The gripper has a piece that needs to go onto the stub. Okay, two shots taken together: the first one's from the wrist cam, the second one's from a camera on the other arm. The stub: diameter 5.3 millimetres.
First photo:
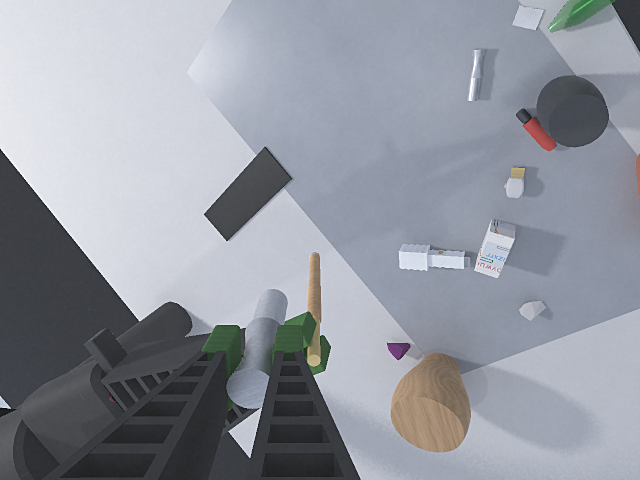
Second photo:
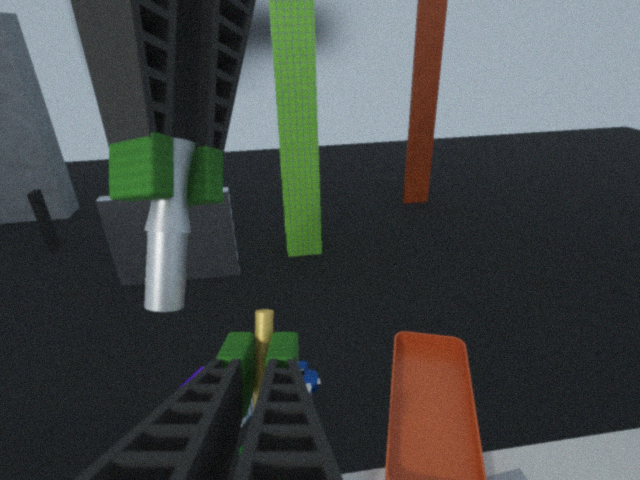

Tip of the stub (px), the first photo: (313, 360)
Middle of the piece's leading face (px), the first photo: (273, 301)
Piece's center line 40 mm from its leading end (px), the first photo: (256, 367)
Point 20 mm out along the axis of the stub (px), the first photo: (313, 391)
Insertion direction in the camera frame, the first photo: [-0.01, -0.26, 0.96]
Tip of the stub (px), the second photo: (264, 311)
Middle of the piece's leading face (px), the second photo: (164, 307)
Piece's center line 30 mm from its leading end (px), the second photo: (169, 207)
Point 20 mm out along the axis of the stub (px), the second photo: (266, 245)
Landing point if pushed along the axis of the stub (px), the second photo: (164, 309)
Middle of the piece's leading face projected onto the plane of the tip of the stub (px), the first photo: (273, 301)

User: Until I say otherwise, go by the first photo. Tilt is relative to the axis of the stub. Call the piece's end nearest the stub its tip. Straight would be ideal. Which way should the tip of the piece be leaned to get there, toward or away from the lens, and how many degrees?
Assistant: Away from the lens, 4°

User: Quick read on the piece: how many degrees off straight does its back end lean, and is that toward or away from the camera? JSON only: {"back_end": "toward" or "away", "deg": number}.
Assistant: {"back_end": "away", "deg": 4}

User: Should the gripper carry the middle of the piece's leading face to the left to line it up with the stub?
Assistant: No

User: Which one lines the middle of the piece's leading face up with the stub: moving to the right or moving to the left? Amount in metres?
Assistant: Right, 0.0182 m

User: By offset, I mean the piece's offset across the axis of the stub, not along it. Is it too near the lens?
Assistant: Yes

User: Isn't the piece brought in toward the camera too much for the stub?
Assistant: Yes

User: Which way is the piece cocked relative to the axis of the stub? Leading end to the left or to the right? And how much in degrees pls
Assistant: Right, 1°

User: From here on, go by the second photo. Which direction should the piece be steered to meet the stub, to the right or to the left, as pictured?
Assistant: It should be steered to the right.
